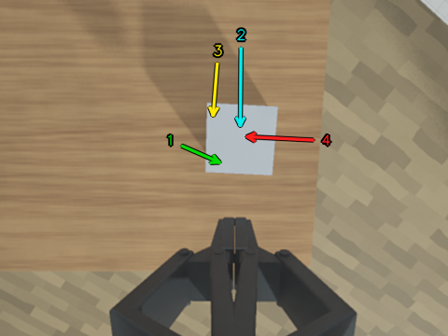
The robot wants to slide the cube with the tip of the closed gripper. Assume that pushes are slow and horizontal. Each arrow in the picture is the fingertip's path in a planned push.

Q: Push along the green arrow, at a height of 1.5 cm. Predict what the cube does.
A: It slides, and turns counterclockwise by about 30° (seen from above).

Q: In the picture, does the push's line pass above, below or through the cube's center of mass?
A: Below it

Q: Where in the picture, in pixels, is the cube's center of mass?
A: (240, 137)
